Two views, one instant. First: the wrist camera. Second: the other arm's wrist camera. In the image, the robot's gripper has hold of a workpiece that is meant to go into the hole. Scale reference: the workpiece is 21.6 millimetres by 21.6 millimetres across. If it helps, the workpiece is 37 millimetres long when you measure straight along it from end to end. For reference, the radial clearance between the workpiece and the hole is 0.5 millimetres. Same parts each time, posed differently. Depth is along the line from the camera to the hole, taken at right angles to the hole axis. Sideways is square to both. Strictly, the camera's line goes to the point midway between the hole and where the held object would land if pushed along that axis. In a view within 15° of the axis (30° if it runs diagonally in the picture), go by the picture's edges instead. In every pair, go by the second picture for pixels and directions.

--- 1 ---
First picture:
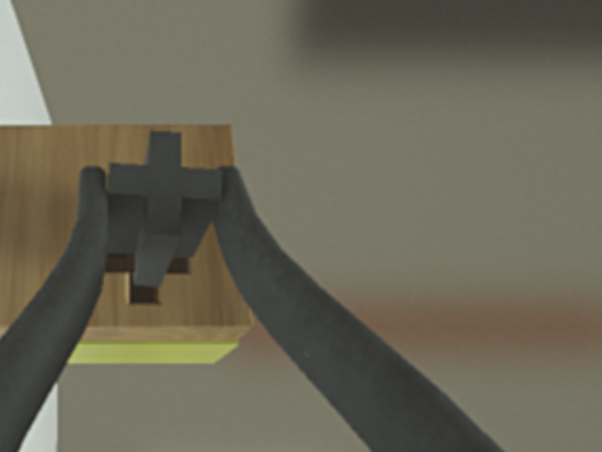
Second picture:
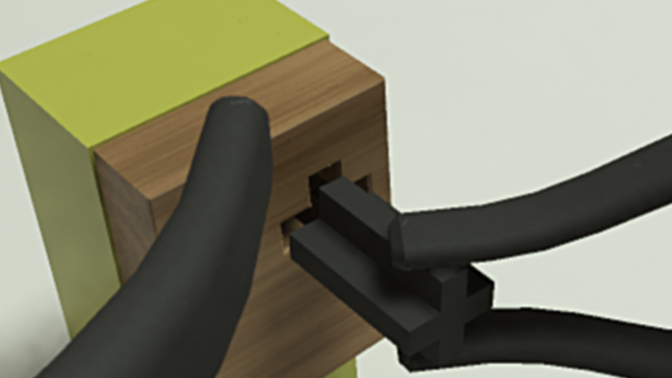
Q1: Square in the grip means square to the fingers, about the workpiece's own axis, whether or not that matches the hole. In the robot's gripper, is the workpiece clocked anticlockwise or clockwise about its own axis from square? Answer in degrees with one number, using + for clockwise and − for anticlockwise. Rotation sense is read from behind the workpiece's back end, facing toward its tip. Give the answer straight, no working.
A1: 4.0

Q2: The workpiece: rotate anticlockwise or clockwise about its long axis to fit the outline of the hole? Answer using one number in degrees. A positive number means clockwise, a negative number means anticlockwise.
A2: -4.0

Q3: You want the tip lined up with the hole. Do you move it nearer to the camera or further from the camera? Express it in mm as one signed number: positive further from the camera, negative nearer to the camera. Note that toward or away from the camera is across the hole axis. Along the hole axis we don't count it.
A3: 2

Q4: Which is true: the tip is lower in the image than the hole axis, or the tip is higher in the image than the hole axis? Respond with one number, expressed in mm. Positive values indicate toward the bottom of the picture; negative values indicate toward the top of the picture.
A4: 1
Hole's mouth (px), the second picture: [328, 213]

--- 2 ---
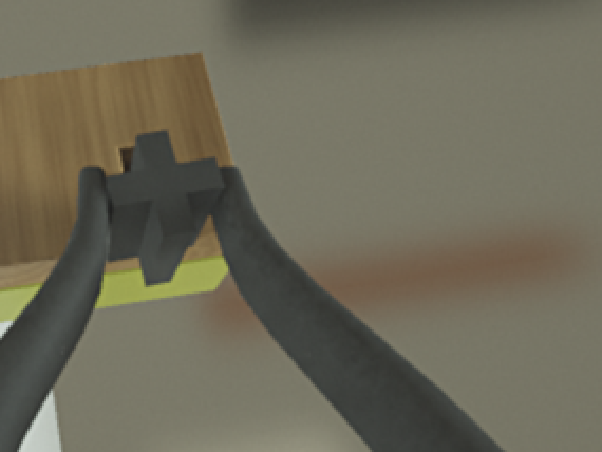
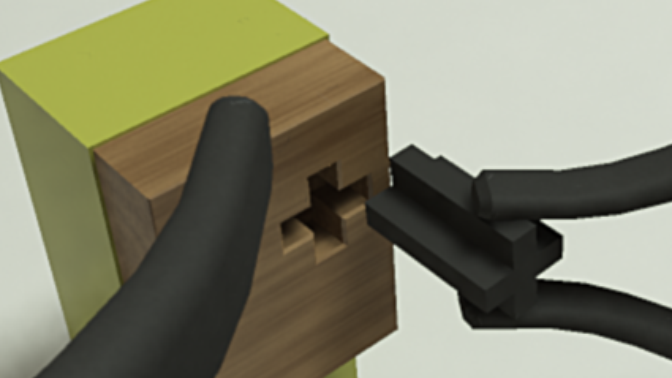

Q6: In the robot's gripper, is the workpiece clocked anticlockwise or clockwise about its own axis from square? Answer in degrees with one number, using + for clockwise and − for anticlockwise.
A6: -11.6

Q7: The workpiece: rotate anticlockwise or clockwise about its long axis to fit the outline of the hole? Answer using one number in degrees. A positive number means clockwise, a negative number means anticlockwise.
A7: 2.7

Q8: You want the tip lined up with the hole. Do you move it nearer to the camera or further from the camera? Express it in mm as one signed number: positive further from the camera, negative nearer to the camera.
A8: -12

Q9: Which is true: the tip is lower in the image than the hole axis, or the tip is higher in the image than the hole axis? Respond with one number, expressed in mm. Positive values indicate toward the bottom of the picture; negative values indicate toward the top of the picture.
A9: -14
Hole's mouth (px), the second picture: [328, 213]

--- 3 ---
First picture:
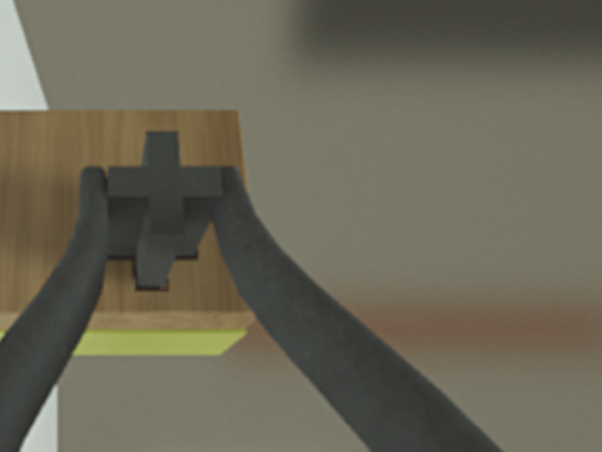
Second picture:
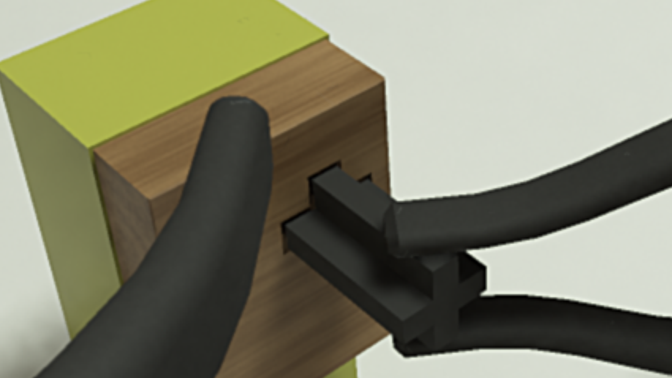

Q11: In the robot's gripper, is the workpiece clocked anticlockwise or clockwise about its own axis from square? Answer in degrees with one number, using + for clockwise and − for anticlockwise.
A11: 0.0

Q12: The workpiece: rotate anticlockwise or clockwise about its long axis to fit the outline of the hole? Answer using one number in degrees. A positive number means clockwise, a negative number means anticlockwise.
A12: 0.0

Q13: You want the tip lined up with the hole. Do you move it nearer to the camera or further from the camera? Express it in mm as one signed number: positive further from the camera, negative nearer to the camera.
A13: 0

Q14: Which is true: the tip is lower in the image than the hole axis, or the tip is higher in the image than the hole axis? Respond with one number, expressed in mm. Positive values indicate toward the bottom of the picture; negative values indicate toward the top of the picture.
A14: 0
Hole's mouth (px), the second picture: [328, 213]
